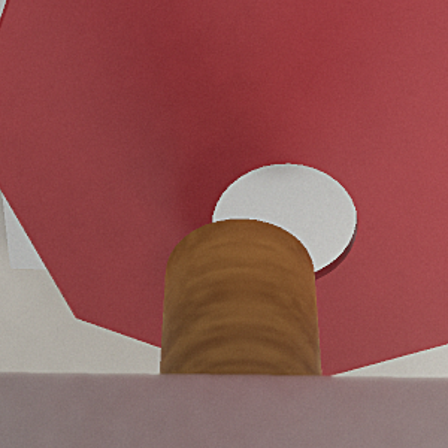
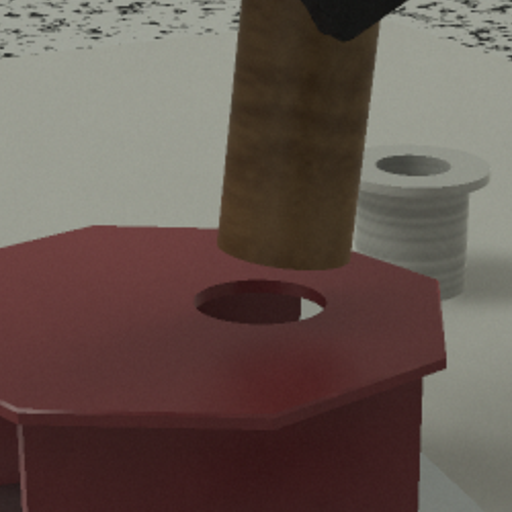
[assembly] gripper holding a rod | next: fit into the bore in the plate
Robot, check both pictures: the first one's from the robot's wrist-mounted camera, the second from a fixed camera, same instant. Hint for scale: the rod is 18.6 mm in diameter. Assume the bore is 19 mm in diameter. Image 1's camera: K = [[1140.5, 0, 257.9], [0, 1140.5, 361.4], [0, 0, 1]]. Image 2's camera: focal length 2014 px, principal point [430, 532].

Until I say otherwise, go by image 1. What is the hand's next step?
Swing the rod's rear end 7 degrees to the near side, pivoting on its leading end. Shift the rod 5.8 mm right and 1.1 mm to the near side. Then slide it straight in.
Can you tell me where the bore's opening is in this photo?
[284, 227]
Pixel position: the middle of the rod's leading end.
[240, 276]
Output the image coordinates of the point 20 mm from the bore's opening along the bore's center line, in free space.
[288, 322]
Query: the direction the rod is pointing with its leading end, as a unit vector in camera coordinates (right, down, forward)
[-0.01, -0.73, 0.68]
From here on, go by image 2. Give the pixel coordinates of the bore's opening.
[260, 301]
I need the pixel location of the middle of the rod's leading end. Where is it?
[283, 250]
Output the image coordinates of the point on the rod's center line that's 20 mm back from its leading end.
[300, 107]
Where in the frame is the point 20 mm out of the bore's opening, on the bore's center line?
[259, 164]
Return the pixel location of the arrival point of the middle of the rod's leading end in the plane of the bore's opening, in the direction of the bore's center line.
[283, 313]
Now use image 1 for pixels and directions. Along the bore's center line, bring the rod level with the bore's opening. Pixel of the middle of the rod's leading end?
[240, 235]
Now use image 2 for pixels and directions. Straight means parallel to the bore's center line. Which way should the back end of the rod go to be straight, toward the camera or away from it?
Toward the camera, by 3°.
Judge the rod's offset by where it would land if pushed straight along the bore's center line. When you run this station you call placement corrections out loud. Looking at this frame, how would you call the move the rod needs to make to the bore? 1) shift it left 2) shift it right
1
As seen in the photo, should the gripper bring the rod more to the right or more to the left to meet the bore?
It should bring it more to the left.
